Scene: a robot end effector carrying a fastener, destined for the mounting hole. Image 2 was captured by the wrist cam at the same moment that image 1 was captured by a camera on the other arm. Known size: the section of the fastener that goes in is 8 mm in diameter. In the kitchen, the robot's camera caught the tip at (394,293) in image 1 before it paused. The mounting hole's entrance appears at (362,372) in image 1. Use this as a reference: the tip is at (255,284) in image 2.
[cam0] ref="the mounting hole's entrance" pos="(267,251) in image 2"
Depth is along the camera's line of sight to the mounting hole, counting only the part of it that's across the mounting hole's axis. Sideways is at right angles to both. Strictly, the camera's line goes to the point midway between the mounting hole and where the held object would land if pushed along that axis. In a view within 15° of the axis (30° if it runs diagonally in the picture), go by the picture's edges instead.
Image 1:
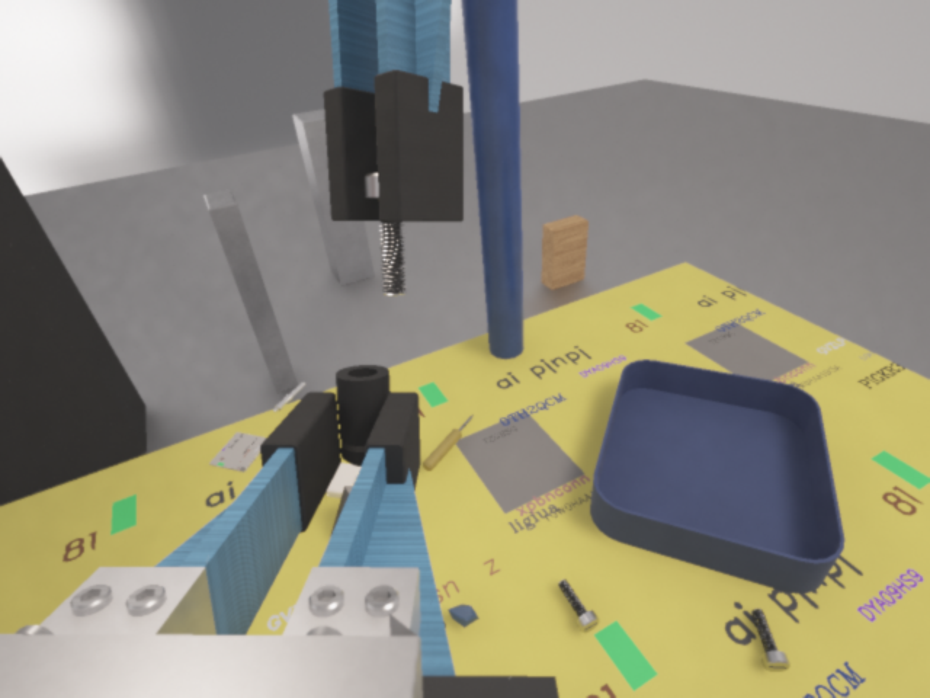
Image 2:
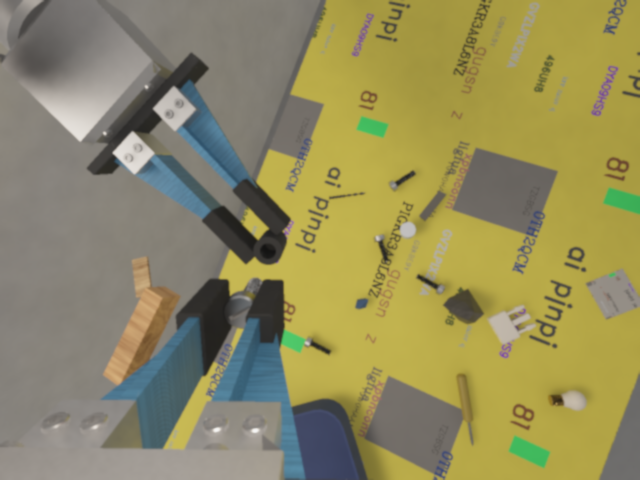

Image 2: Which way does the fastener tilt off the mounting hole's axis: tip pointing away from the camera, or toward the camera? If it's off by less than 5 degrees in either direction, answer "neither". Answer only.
neither
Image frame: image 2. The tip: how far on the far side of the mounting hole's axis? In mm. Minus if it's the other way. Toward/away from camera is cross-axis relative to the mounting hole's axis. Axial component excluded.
+11.5
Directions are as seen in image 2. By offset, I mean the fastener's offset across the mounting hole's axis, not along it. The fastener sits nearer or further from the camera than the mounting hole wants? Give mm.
Further, 11.5 mm.
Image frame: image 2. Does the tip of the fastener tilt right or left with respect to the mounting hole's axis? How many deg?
0 degrees
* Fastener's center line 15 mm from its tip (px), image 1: (392,245)
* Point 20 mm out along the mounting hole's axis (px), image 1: (358,309)
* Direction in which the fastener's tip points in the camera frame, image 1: [0.01, 0.97, 0.26]
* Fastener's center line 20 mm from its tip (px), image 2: (247,299)
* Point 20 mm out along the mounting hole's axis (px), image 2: (262,260)
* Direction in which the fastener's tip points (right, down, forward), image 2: [0.01, -0.22, 0.97]
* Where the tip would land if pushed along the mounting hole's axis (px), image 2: (263,270)
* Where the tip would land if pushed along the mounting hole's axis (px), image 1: (397,366)
